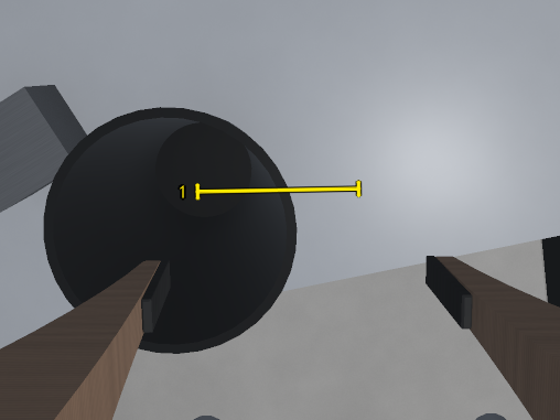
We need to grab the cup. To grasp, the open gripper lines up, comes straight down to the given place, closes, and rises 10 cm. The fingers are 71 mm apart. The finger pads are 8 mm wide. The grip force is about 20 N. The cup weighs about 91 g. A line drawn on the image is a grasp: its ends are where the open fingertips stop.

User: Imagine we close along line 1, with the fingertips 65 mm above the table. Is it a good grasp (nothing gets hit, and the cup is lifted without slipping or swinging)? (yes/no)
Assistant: yes
